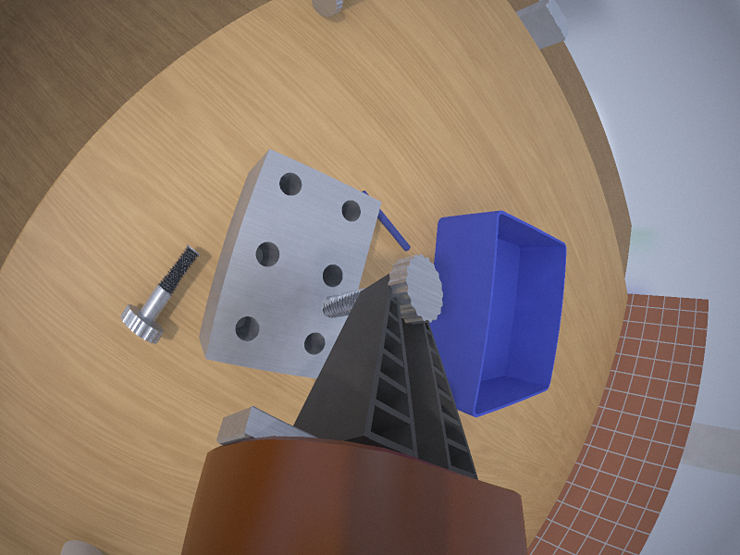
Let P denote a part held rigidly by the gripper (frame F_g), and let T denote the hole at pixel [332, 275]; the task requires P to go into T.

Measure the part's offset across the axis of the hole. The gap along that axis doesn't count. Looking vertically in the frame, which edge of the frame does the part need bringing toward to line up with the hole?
The top edge
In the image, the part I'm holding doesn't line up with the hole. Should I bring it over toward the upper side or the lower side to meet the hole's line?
upper
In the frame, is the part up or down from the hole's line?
It's down from the line in the frame.
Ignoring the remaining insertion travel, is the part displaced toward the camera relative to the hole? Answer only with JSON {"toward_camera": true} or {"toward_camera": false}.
{"toward_camera": true}
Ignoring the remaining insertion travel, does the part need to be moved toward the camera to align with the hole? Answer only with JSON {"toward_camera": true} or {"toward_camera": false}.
{"toward_camera": false}
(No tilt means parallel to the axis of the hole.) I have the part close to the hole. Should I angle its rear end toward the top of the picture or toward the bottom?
Bottom
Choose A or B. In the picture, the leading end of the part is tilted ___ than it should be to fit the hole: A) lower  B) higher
A
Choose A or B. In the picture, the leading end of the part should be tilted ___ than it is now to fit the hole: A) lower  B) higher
B
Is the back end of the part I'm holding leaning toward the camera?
No.
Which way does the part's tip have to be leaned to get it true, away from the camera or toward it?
Away
